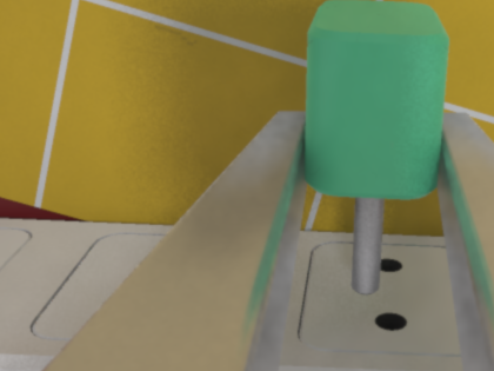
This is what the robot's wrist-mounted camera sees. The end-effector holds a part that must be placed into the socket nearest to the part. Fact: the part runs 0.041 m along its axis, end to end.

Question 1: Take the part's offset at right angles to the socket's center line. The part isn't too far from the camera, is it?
No, it isn't.
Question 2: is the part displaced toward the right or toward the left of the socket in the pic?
toward the left
